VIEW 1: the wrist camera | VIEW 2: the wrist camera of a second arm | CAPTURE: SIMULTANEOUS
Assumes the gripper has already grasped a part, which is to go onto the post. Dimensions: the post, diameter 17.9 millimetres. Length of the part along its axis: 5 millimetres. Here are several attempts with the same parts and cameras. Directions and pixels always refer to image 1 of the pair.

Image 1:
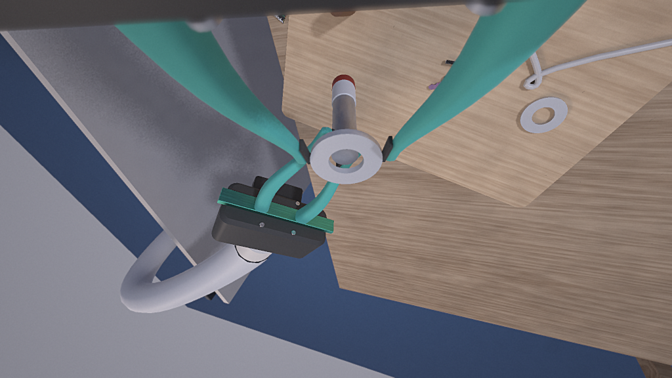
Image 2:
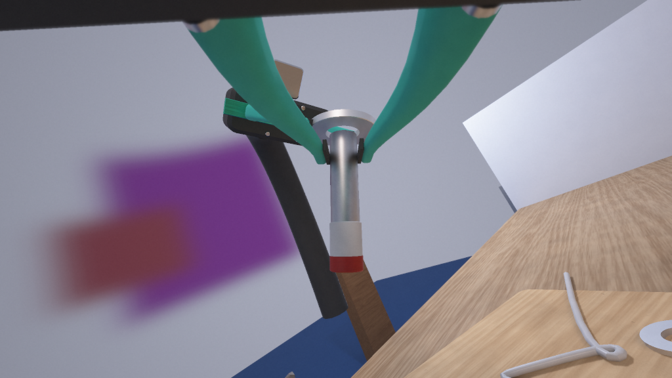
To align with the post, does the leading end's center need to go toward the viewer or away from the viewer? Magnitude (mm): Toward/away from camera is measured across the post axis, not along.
away, 1.5 mm
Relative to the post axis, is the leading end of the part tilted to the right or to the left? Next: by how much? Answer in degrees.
0.0 degrees
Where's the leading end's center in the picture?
(346, 156)
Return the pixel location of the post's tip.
(344, 155)
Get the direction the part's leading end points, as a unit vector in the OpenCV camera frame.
[0.01, -0.80, 0.60]

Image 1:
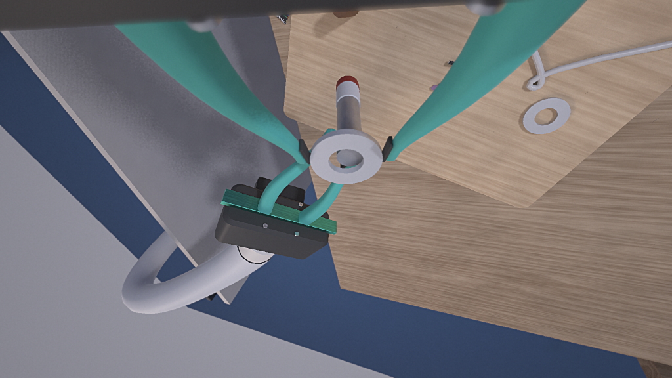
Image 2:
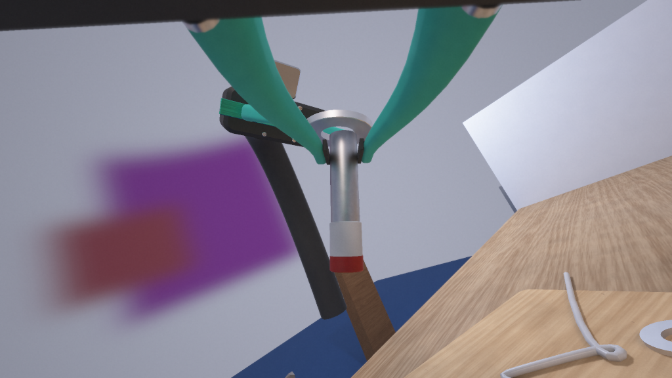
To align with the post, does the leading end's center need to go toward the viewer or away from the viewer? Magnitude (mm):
away, 2.2 mm
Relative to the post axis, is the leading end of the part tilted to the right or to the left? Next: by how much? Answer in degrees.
0.0 degrees
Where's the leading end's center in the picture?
(346, 156)
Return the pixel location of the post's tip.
(350, 157)
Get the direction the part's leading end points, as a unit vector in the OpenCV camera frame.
[0.01, -0.80, 0.60]
